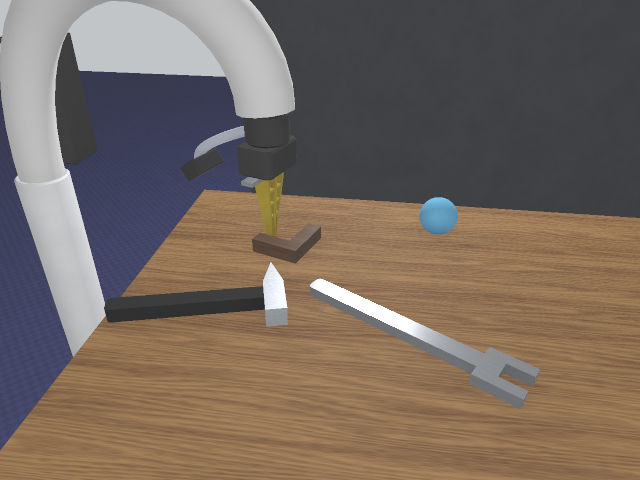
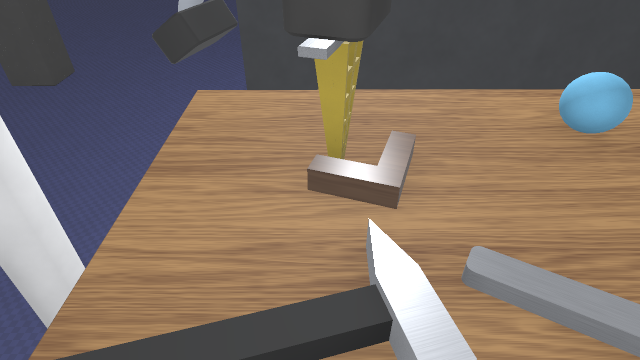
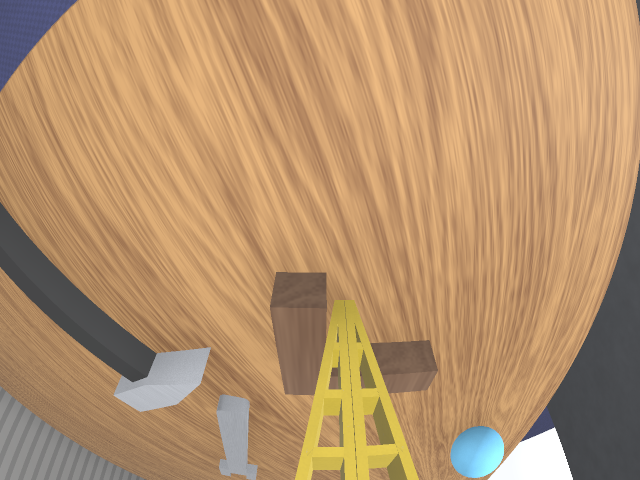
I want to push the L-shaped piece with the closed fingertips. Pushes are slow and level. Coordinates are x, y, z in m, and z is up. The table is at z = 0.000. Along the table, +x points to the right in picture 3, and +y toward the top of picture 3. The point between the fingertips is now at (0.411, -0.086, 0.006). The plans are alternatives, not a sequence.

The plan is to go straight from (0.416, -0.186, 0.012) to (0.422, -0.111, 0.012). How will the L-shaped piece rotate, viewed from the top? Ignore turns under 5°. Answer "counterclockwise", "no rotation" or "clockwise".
counterclockwise

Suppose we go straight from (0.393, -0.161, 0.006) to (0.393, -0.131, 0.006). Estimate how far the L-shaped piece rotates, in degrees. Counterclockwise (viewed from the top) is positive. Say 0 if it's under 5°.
-14

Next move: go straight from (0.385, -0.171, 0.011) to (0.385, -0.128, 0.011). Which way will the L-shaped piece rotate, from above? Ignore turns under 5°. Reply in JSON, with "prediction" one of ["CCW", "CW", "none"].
{"prediction": "CW"}

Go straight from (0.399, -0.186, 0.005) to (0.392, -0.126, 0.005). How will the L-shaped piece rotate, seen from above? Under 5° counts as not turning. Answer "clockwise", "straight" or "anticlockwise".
clockwise

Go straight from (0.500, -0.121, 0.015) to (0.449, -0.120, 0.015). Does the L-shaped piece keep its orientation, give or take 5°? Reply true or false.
true

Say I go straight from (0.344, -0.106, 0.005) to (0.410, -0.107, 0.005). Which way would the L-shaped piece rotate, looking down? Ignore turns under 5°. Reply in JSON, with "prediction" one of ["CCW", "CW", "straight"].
{"prediction": "CW"}

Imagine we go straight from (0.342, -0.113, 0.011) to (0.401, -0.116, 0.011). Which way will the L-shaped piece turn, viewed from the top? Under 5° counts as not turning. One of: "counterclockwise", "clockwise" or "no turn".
no turn

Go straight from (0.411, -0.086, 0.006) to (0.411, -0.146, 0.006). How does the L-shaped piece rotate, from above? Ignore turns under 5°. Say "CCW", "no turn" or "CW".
no turn

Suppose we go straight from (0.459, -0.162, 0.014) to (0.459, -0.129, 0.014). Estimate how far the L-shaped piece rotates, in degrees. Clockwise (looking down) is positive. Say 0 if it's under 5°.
-15

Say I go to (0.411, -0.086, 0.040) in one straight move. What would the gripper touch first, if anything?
Nothing

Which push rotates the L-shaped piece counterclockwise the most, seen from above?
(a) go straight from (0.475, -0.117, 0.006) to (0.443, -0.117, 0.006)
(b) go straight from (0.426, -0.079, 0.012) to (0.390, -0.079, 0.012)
(b)

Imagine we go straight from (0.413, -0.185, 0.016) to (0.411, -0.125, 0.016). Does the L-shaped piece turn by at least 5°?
No.

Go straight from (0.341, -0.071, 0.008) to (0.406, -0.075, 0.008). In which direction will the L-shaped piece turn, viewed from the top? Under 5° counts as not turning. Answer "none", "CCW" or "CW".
CW

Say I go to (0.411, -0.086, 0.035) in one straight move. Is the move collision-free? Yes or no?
Yes
